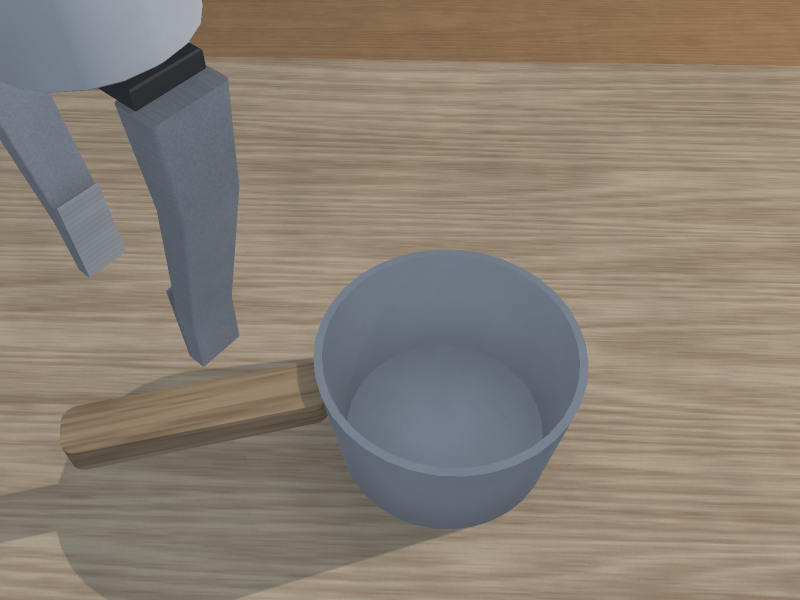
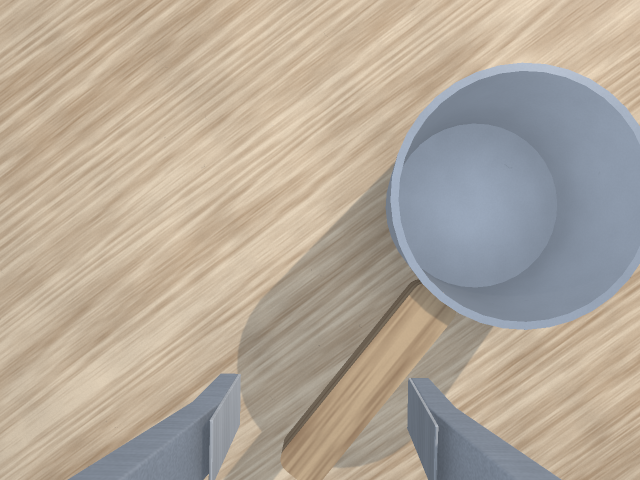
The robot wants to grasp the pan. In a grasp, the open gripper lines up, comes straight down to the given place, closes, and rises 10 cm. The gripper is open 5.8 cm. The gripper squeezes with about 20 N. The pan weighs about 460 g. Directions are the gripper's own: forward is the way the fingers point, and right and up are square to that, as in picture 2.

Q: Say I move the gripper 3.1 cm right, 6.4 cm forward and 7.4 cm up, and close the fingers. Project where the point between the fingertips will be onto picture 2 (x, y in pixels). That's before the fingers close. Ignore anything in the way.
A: [391, 201]

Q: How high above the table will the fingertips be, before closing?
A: 4.3 cm

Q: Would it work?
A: Yes.
